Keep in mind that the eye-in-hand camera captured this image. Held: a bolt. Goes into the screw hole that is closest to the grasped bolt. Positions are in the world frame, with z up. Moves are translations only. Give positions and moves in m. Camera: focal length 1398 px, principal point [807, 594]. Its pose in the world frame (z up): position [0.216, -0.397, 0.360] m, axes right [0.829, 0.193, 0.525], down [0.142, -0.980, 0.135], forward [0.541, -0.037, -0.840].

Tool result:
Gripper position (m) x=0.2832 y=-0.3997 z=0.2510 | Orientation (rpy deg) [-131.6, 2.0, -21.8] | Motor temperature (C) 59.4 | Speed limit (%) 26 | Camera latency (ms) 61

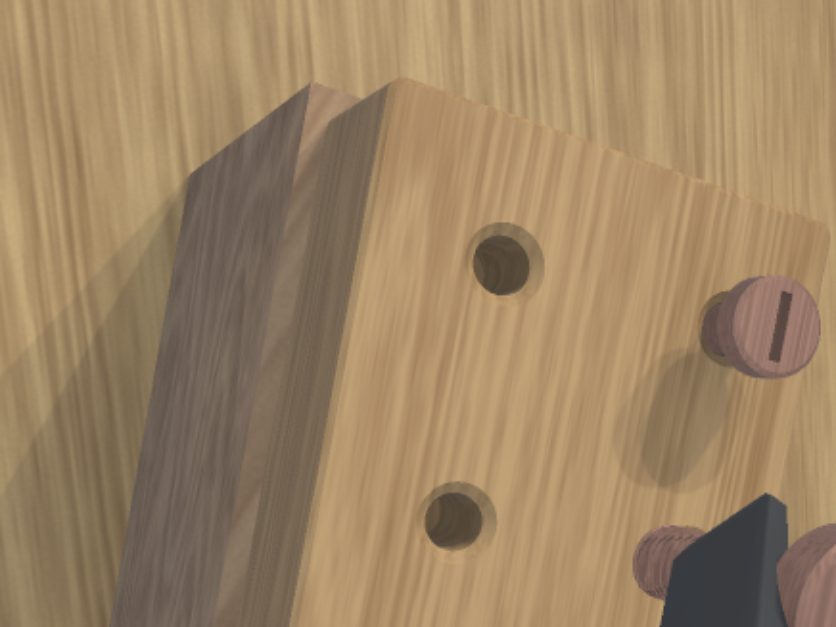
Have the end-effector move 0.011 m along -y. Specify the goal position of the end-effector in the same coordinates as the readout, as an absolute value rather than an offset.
x=0.2832 y=-0.4107 z=0.2510

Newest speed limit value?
26%
